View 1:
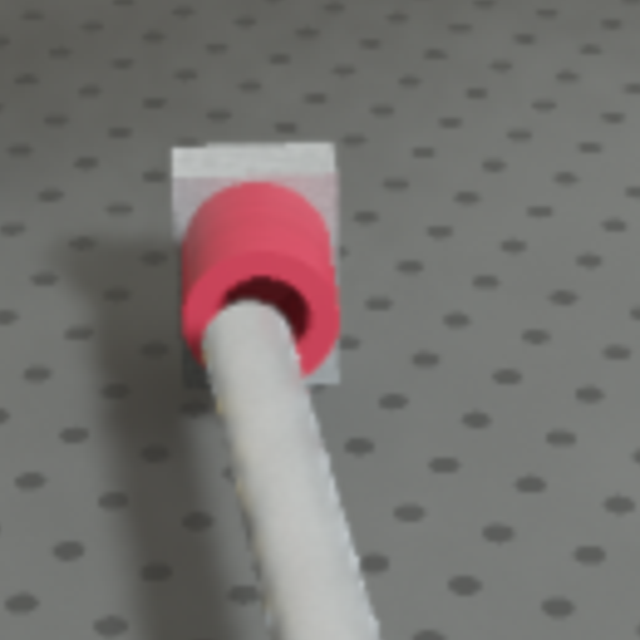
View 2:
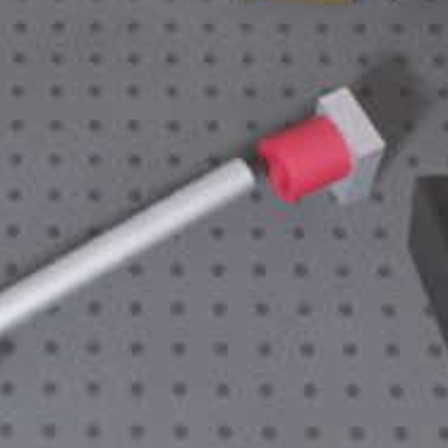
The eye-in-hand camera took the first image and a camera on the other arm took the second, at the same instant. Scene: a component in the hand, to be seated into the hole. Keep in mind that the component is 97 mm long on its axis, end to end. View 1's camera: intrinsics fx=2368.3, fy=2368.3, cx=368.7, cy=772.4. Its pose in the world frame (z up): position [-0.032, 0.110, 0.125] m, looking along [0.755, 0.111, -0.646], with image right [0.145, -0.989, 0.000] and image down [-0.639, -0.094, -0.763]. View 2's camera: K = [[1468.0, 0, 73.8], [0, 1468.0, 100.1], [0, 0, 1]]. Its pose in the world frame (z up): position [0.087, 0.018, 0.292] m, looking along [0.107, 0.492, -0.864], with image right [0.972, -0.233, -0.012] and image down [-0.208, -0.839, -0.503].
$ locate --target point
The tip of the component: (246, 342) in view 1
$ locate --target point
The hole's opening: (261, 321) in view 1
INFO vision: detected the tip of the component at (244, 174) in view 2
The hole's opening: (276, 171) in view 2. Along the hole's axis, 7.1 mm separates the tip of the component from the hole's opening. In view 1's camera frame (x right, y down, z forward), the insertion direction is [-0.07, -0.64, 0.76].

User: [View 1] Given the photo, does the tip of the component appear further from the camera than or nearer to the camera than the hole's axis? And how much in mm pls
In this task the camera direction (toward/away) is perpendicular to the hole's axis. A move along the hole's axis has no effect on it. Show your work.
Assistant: View 1: tip at (246, 342), hole at (261, 321)
View 2: tip at (244, 174), hole at (276, 171)
Let g be the gap along the axis, d the offset away from view 1's camera, and s the offset to the right in view 1
s ≈ -1.5 mm
In view 1 it looks 1.7 mm out along the axis: 0.49 g + 0.87 d + 0.01 s = 1.7
In view 2 it looks 6.4 mm out along the axis: 0.95 g + 0.29 d - 0.12 s = 6.4
Solving: g = 7.2 mm, d = -2.1 mm
Final answer: nearer, 2.1 mm
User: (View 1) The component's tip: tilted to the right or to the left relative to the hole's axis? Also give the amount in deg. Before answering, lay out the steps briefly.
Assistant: Tip at (246, 342)
30 mm back along its center line: (296, 529)
If it were straight, that would be at (258, 531)
The difference has a component of 37.9 px to the right
At about 12.44 px/mm, that's 37.9 / 12.44 = 3.0 mm
Its tail end leans asin(3.0 / 30) = 6° that way, so its tip points to the left
Final answer: left, 6 degrees
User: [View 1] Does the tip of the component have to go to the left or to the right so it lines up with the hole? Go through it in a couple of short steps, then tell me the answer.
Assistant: Tip at (246, 342), hole at (261, 321)
Gap along the axis ≈ 7.1 mm
Pushed straight in, it lands at (244, 303)
Its miss has a component of 16.2 px to the left
Scale that way ≈ 10.81 px/mm
Offset = 16.2 / 10.81 = 1.5 mm
Final answer: right
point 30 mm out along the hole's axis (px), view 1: (274, 501)
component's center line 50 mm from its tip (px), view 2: (40, 291)
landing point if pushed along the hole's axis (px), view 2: (273, 161)
